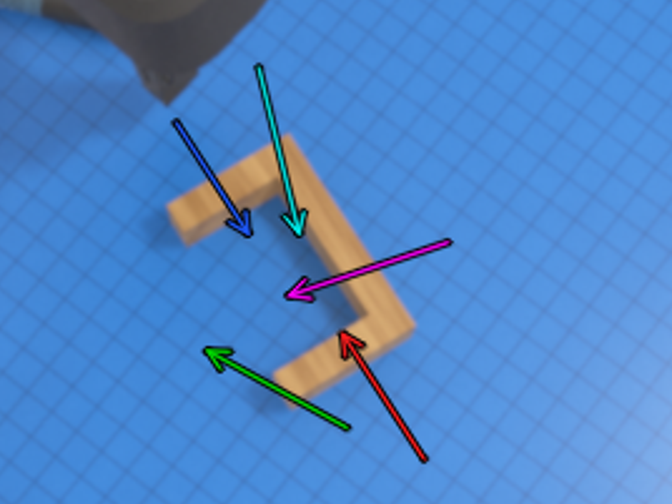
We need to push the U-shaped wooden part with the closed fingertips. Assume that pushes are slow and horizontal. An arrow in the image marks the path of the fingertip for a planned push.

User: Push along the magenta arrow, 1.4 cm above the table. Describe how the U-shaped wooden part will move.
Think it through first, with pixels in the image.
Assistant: The push goes from (448, 242) to (289, 295).
In the image, it goes mostly left.
The center of mass is at (307, 261).
The push's line passes below the center of mass.
Pushing left, below the center of mass, turns it clockwise.
Answer: It slides, and turns clockwise by about 35° (seen from above).
